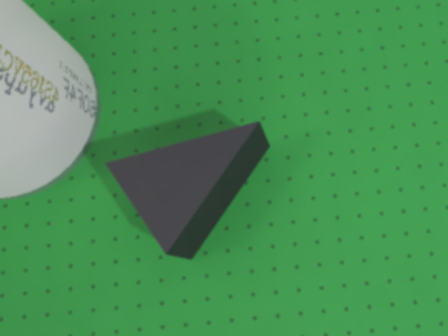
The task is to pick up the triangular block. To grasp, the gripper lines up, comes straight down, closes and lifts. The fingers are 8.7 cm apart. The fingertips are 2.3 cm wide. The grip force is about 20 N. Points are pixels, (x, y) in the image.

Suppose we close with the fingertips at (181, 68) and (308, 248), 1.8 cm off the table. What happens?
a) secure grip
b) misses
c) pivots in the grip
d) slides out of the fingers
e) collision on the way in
a
